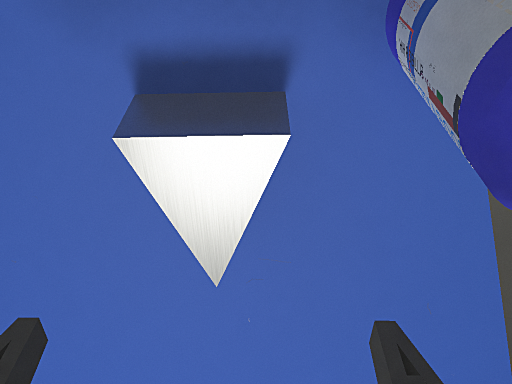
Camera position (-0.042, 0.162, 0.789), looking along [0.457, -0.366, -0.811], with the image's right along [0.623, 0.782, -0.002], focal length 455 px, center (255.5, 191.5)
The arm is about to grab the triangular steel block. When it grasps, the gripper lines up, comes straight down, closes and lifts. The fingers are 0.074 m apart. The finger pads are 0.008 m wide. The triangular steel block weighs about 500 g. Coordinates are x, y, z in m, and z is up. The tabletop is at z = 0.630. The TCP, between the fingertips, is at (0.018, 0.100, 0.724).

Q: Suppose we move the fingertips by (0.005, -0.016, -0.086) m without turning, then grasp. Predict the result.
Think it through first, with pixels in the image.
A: Open fingertips: (112, 171) and (298, 173)
Their height above the table: 0.007 m
Way in: clear.
The fingers overlap it by 0.026 m from their tips.
Width at the pads: 0.034 m
Once gripped, the pads press on it about 20° from head-on.
Weight: about 500 g
Center of mass: (211, 168), 0.008 m horizontally from the middle of where it's gripped
The pads can hold that.
Answer: It's held firmly, and lifts cleanly.
